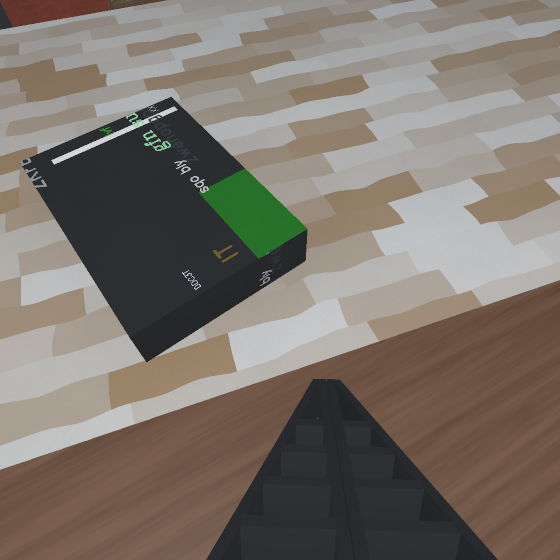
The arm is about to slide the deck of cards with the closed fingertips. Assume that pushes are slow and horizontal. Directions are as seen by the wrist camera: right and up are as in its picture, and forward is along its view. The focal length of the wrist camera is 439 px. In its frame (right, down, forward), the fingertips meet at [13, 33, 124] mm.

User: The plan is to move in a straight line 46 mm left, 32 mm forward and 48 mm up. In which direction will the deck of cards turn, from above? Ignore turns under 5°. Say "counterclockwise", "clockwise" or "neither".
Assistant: neither

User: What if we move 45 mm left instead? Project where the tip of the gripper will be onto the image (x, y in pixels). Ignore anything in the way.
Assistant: [167, 395]

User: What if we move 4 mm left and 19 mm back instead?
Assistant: [317, 416]

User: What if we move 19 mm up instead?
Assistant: [325, 328]
